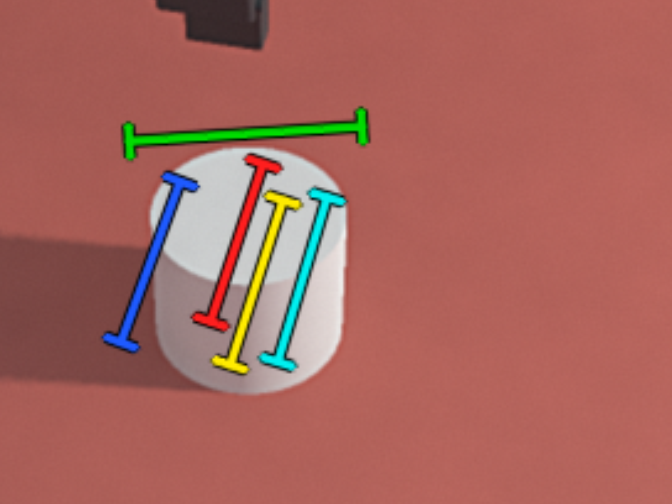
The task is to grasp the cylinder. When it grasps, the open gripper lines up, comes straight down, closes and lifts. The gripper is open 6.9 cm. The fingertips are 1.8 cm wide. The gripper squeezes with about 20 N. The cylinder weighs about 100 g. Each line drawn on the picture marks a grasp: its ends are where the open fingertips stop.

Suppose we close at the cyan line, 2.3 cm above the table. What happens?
It's held firmly, and lifts cleanly.
